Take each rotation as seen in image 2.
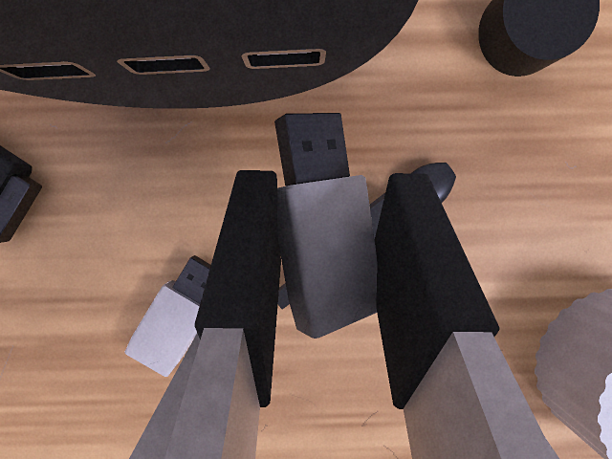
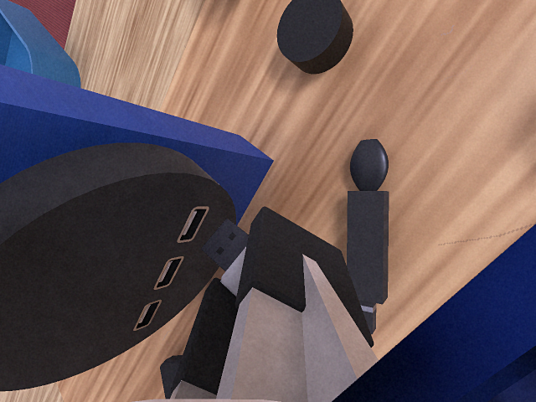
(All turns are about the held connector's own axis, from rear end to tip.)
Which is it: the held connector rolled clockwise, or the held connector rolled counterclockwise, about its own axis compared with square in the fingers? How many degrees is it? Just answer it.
clockwise, 31°

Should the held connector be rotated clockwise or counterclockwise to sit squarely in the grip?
counterclockwise
